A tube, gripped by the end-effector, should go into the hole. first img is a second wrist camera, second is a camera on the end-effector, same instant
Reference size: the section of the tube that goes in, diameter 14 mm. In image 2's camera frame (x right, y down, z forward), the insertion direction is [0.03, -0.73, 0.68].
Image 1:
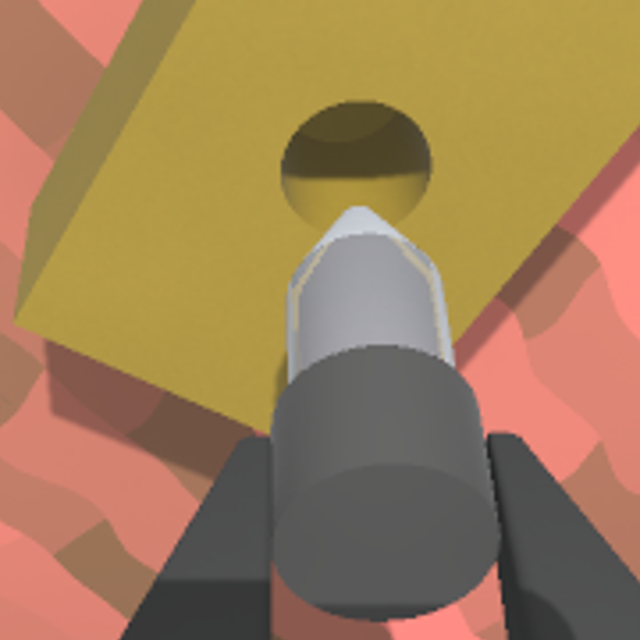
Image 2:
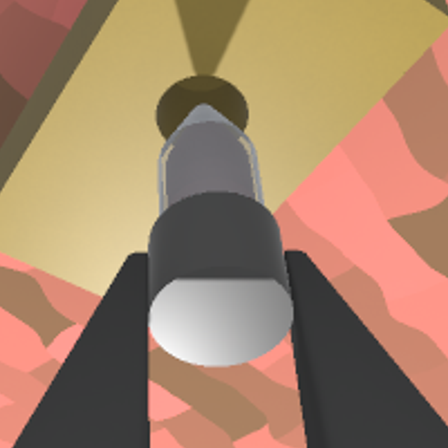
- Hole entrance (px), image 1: [356, 171]
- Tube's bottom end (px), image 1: [358, 221]
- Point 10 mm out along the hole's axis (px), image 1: [365, 228]
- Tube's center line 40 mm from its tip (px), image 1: [383, 517]
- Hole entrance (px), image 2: [202, 116]
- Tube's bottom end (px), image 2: [203, 114]
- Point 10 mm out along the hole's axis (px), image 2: [202, 154]
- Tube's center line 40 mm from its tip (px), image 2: [219, 300]
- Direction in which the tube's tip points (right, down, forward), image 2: [-0.01, -0.72, 0.70]
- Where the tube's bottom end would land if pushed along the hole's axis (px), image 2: [203, 99]
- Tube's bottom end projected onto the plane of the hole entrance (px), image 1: [354, 199]
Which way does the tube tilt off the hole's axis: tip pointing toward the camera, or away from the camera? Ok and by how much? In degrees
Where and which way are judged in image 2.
Away, 1 degree
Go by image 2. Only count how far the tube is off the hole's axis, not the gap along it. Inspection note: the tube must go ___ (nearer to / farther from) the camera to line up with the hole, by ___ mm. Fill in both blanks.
Farther from, 3.0 mm
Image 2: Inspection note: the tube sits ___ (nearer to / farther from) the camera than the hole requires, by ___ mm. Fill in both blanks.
Nearer to, 3.0 mm
